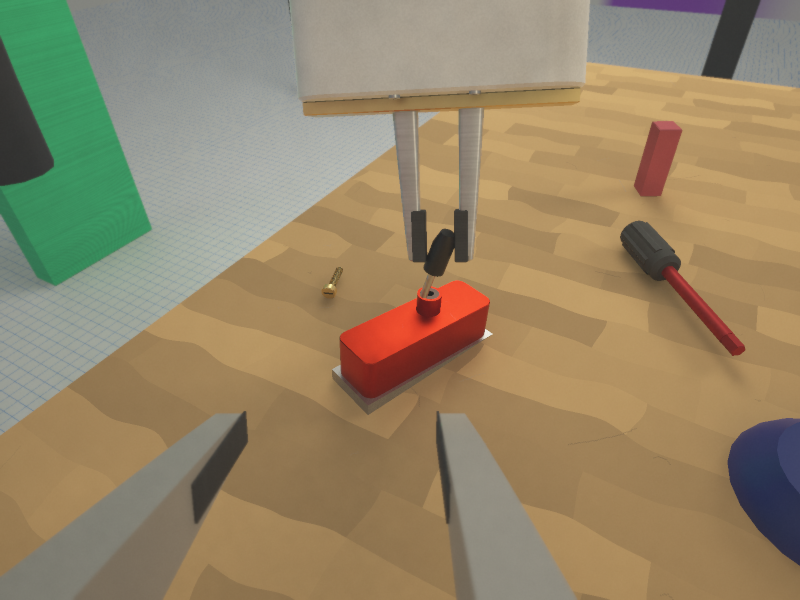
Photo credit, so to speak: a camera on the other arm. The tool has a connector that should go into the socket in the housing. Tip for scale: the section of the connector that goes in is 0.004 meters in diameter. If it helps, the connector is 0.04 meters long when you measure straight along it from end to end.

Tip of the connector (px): [423, 296]
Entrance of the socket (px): [429, 293]
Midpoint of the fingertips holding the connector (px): [440, 260]
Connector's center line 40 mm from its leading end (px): [447, 233]
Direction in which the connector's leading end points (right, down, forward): [-0.27, 0.75, 0.60]
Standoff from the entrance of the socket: 3.0 mm
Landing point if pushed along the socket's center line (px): [422, 301]
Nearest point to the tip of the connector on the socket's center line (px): [430, 288]

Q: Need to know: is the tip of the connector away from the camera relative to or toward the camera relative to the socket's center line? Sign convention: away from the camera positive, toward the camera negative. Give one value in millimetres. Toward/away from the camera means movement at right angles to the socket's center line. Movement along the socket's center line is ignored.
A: -7.7

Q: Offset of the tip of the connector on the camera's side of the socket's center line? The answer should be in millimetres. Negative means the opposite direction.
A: 7.7

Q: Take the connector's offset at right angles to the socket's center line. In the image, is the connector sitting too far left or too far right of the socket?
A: Left

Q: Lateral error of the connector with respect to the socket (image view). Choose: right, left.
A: Left

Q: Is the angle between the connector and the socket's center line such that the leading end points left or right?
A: Left

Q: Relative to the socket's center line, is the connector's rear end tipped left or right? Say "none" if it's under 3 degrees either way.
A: Right
